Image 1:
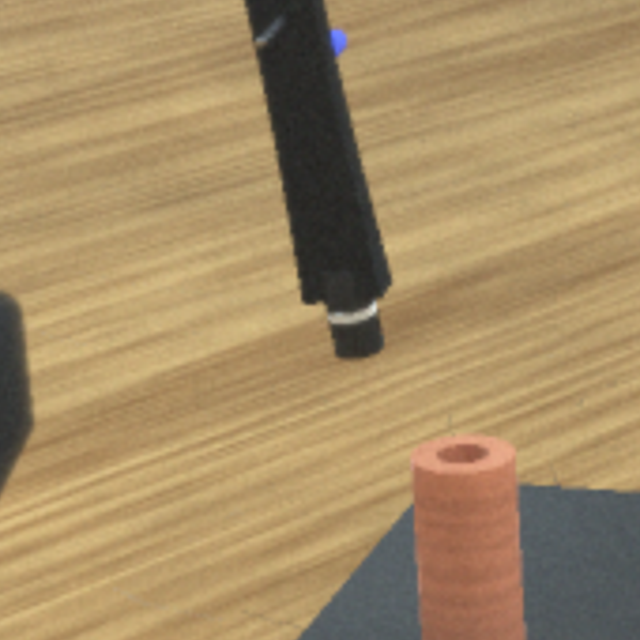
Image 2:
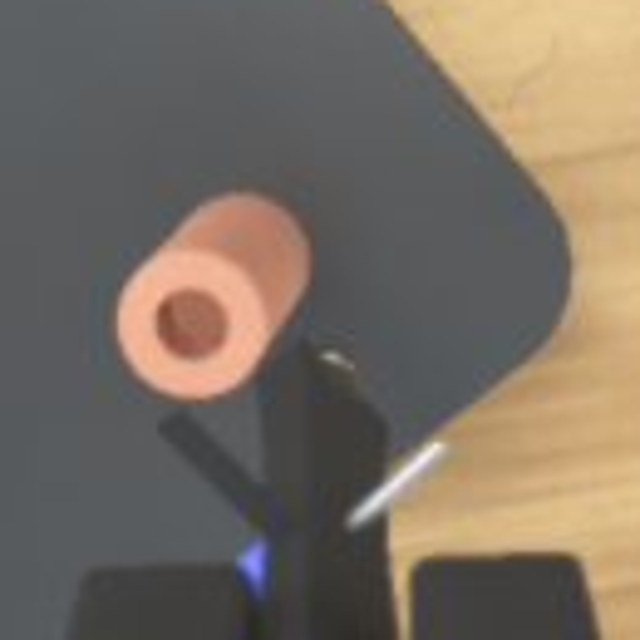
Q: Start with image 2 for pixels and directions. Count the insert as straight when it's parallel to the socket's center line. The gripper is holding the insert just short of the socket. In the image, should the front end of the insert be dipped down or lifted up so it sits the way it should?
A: down
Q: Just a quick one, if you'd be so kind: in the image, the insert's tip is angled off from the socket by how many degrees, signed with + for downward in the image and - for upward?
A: -2°
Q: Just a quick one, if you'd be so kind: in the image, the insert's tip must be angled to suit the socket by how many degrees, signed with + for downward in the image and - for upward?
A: +2°
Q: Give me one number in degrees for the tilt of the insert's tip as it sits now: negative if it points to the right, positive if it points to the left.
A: +8°
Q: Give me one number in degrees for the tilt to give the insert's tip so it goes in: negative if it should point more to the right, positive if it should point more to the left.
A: -8°
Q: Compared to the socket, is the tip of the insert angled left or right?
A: Left.
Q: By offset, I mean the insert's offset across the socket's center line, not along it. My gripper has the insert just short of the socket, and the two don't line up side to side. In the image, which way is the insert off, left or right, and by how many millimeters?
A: Right, 11 mm
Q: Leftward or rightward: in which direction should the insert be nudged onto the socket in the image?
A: Leftward
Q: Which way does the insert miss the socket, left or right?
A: right
